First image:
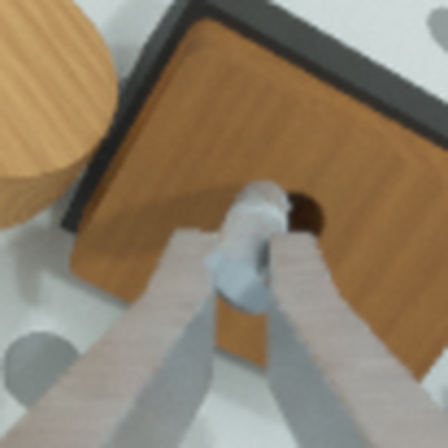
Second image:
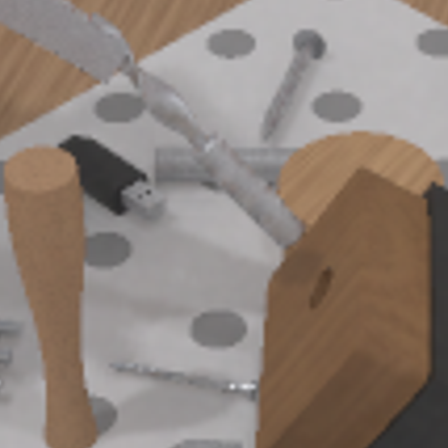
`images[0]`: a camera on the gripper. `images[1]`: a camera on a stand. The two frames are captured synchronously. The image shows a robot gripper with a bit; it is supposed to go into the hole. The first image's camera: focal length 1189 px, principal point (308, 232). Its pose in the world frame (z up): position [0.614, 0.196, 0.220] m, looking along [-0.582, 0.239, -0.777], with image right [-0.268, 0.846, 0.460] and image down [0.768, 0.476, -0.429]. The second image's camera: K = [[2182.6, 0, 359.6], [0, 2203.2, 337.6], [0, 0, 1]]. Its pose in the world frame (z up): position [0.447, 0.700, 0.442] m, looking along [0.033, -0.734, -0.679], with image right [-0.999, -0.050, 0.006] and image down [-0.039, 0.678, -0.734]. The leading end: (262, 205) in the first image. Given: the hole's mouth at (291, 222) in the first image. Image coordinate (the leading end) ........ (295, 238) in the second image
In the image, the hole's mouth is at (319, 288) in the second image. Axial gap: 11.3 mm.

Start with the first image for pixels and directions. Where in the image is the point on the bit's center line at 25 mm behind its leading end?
(257, 222)

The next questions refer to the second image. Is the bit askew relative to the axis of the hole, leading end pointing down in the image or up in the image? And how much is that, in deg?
19° down

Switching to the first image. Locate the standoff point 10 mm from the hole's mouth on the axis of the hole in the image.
(293, 245)

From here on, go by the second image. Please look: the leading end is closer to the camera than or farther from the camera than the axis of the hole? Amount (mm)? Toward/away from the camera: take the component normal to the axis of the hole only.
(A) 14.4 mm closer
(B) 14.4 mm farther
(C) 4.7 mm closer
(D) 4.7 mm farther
D

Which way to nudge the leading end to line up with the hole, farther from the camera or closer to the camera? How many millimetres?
4.7 mm closer

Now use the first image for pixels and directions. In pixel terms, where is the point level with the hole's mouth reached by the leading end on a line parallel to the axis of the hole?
(261, 181)

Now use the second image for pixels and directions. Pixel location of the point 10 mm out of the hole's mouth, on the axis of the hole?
(288, 273)

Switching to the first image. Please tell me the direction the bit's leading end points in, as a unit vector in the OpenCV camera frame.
[-0.01, -0.13, 0.99]

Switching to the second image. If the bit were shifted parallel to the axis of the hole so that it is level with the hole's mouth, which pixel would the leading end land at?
(329, 255)

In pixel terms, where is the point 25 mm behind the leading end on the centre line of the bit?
(234, 175)
